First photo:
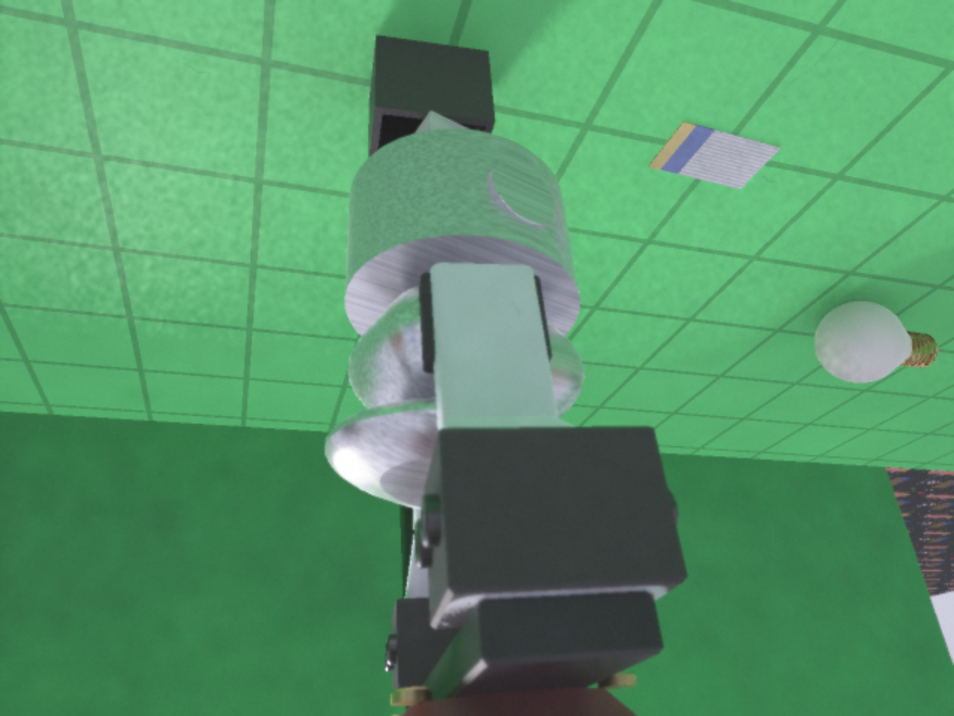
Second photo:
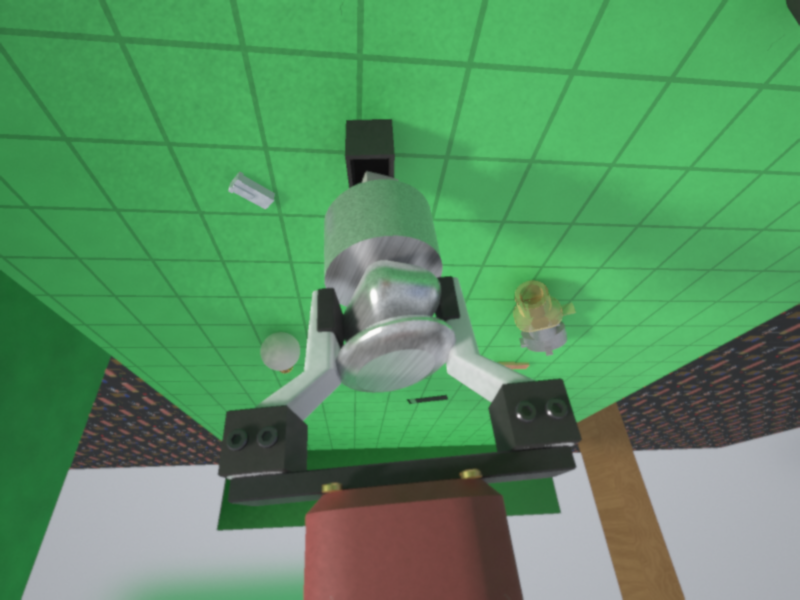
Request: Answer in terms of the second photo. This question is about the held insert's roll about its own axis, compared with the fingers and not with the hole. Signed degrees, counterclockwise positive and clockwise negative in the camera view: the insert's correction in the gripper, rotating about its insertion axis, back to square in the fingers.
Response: 24°
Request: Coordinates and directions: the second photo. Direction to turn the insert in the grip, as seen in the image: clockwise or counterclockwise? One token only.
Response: counterclockwise
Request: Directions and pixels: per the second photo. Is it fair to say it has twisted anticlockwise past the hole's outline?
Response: No
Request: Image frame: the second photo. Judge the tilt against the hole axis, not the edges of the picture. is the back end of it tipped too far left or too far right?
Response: right
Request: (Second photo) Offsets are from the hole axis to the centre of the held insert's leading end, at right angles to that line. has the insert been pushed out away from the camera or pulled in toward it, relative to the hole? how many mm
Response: pushed out away from the camera, 6 mm
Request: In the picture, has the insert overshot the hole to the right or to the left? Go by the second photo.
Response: It has overshot to the right.
